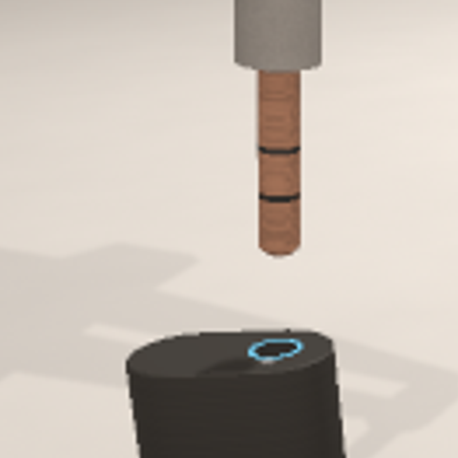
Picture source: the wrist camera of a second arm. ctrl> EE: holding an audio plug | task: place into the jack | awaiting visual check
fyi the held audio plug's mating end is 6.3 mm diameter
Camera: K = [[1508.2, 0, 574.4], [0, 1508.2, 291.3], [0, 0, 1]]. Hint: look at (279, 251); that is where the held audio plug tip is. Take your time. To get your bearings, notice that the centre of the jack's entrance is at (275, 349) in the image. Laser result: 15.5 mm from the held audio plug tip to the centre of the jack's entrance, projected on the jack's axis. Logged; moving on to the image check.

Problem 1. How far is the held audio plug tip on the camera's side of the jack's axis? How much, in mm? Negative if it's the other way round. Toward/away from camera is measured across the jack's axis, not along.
-1.3
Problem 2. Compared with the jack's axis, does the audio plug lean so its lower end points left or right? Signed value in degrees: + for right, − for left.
-6
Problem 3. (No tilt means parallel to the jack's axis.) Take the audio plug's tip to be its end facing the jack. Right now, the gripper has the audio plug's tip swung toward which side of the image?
Left
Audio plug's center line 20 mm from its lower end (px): (278, 127)
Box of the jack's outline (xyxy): [253, 341, 297, 357]
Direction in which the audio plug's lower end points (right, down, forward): [-0.06, 0.94, 0.34]
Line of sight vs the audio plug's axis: 71°
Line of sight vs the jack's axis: 70°
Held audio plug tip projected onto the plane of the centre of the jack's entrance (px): (290, 344)
